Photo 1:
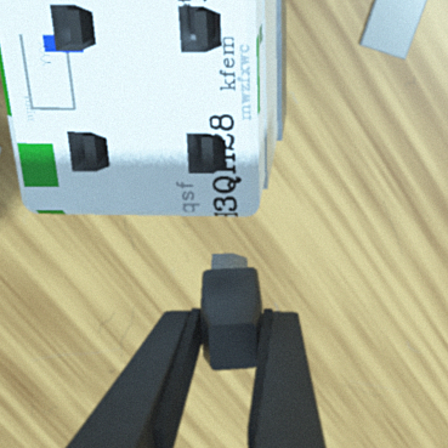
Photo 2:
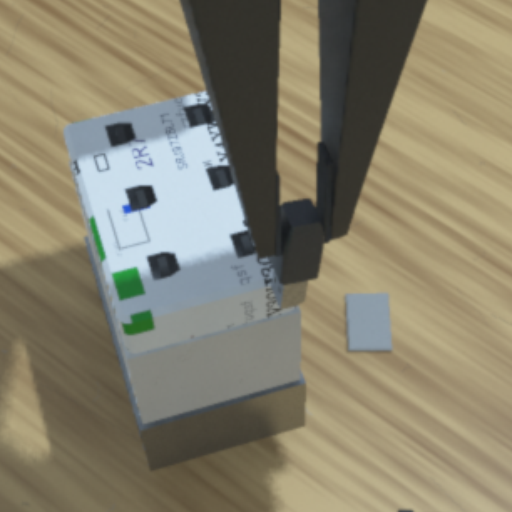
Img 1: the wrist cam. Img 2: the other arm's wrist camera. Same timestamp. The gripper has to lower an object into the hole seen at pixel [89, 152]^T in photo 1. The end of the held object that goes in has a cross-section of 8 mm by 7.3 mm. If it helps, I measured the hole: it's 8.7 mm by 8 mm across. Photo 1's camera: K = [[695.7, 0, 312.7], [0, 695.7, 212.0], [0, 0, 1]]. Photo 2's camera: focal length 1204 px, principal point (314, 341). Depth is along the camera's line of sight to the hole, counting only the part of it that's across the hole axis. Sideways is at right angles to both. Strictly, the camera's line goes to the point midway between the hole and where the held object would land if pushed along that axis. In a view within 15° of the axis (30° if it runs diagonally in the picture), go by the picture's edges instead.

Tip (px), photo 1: (230, 270)
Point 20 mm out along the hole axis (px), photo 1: (54, 188)
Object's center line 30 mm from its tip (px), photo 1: (232, 340)
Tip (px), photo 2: (288, 296)
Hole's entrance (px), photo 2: (163, 264)
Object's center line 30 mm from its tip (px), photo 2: (300, 219)
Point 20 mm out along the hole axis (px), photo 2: (156, 221)
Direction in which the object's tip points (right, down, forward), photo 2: [-0.11, 0.61, 0.78]
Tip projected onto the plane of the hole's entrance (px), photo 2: (288, 307)
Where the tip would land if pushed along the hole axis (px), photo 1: (233, 258)
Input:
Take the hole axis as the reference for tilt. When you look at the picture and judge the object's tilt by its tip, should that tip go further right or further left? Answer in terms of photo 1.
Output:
The tip should go further right.
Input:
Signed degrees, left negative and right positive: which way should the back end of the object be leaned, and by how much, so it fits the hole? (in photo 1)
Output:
-4°
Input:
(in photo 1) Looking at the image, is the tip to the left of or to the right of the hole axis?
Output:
Right
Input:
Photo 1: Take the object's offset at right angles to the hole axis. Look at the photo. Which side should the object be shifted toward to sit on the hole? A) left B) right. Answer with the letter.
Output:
A
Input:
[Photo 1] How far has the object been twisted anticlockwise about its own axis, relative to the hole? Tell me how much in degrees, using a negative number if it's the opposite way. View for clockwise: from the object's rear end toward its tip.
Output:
0
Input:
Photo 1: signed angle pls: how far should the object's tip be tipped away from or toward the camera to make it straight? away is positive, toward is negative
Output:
-8°
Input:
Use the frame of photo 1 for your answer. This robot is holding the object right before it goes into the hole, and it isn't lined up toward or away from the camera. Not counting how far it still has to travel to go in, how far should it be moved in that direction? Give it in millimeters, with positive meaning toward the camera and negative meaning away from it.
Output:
+7 mm
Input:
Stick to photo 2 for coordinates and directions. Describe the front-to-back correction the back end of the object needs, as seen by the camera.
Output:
Leaning toward the camera
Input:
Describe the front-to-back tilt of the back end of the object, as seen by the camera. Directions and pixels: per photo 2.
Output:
Leaning away from the camera
